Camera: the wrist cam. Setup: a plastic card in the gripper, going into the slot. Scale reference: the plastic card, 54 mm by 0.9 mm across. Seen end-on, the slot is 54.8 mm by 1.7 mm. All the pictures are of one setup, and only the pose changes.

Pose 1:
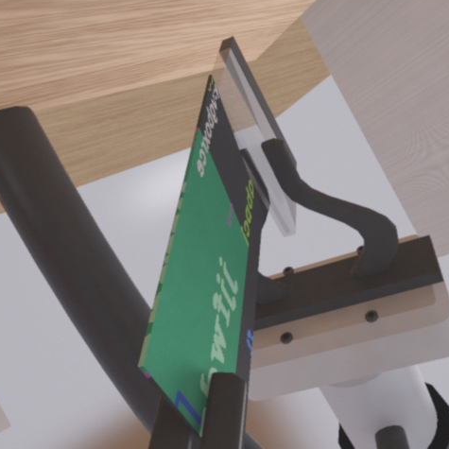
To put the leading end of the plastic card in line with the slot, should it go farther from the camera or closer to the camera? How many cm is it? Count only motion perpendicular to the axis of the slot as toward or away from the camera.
Farther, 0.91 cm
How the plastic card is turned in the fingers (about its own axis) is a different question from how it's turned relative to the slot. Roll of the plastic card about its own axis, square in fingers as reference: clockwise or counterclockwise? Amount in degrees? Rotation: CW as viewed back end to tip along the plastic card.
Counterclockwise, 13°
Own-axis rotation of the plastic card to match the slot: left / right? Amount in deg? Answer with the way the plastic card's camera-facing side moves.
Left, 11°
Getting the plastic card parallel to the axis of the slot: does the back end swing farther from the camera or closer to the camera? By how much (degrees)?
Closer, 8°
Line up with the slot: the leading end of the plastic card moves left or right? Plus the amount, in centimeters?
Right, 0.54 cm
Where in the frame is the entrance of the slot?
(253, 171)
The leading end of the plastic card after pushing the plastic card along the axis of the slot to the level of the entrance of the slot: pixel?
(240, 143)
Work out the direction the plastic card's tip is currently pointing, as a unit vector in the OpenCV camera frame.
[0.02, -0.71, 0.71]

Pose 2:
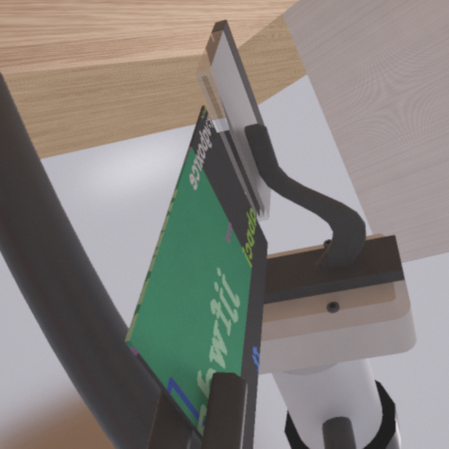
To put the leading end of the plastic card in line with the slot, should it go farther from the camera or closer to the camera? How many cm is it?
Closer, 0.36 cm
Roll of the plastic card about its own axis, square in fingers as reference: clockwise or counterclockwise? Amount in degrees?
Counterclockwise, 19°
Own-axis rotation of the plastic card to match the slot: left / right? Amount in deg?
Right, 2°
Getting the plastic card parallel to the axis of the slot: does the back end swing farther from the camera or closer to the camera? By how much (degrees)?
0°
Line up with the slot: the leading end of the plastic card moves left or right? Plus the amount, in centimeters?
Left, 0.23 cm
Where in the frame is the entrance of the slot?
(235, 153)
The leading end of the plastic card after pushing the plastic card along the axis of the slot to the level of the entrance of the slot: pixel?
(240, 163)
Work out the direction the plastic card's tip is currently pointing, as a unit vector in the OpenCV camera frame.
[0.01, -0.60, 0.80]

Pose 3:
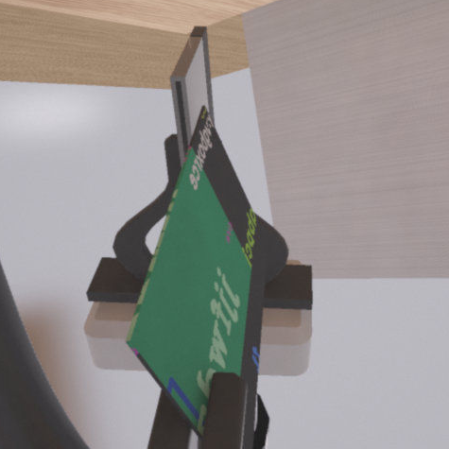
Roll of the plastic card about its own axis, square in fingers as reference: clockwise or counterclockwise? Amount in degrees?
Counterclockwise, 19°
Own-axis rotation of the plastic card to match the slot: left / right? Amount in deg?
Right, 19°
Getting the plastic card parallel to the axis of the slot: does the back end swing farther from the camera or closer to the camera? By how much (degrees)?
0°
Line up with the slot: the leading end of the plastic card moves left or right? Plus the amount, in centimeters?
Left, 1.72 cm
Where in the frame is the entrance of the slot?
(187, 159)
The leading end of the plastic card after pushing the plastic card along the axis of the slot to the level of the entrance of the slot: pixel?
(241, 160)
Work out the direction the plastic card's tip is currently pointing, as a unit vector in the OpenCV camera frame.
[0.01, -0.60, 0.80]

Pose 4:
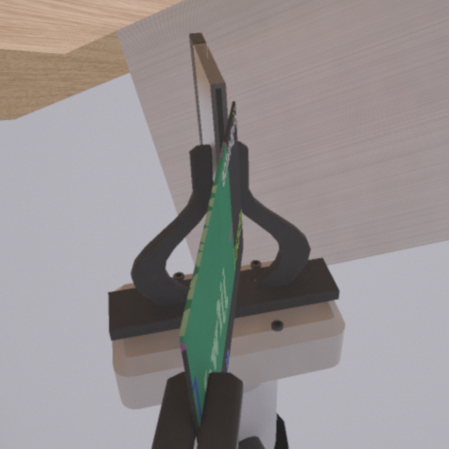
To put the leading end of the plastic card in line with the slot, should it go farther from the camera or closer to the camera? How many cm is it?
Closer, 0.14 cm
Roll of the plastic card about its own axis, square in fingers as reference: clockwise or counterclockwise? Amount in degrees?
0°
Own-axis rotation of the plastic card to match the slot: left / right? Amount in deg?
0°
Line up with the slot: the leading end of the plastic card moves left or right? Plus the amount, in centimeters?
Left, 0.29 cm
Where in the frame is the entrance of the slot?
(224, 168)
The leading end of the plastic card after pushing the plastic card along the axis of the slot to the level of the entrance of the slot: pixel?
(234, 168)
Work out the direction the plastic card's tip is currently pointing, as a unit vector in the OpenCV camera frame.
[0.01, -0.60, 0.80]
